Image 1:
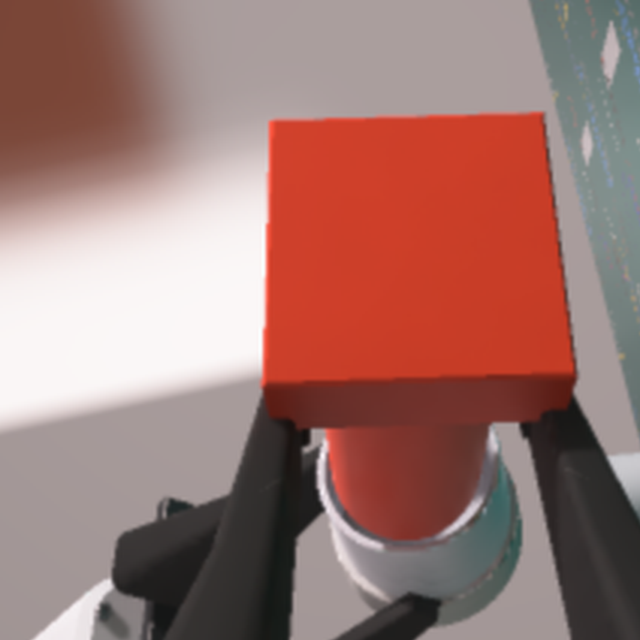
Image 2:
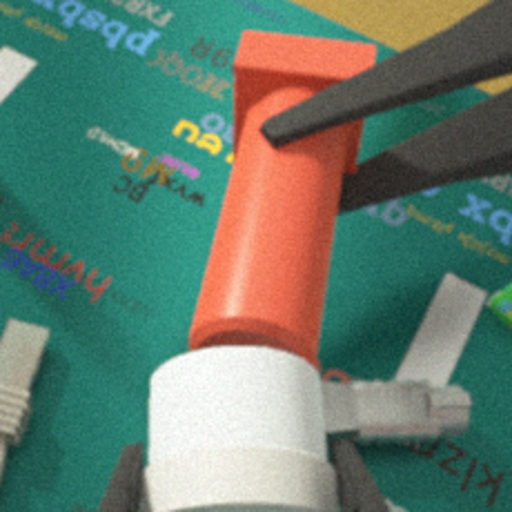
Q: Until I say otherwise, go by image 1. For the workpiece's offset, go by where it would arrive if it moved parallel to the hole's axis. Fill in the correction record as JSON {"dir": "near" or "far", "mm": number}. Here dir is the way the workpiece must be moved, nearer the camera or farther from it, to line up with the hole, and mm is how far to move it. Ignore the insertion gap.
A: {"dir": "far", "mm": 3}

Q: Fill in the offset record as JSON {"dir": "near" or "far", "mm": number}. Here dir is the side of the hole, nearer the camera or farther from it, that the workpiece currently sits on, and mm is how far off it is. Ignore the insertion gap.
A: {"dir": "near", "mm": 3}

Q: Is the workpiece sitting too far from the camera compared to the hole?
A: No

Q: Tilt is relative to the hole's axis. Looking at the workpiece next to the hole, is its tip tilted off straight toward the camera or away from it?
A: Its tip is tilted off away from the camera.

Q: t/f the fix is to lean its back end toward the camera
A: false

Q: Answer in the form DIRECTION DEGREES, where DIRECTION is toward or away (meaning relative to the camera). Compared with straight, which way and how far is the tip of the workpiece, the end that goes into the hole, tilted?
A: away 13.7

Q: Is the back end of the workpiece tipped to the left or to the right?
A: right

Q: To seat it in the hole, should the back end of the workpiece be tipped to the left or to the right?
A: left

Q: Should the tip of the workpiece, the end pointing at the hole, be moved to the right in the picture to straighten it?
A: Yes
